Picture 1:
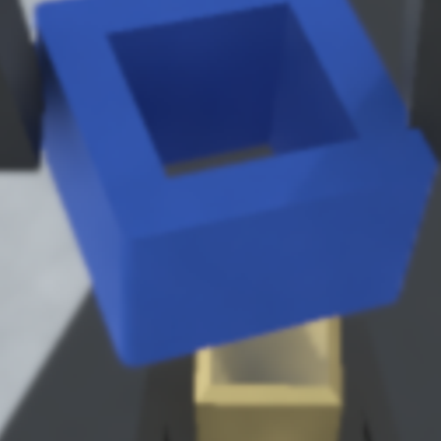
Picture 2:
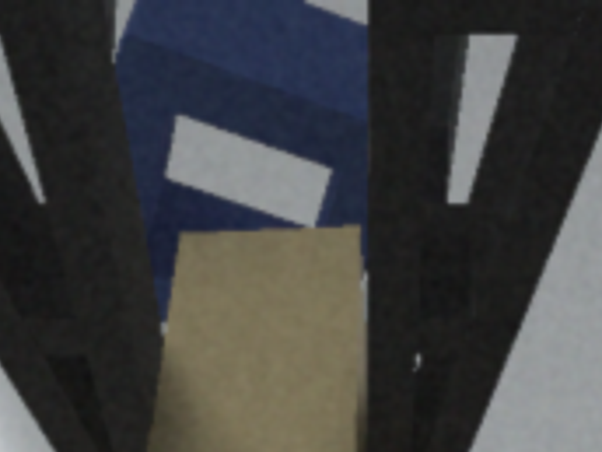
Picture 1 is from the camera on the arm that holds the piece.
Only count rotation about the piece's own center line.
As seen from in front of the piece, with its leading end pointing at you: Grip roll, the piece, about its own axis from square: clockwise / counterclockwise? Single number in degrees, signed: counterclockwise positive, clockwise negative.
-20
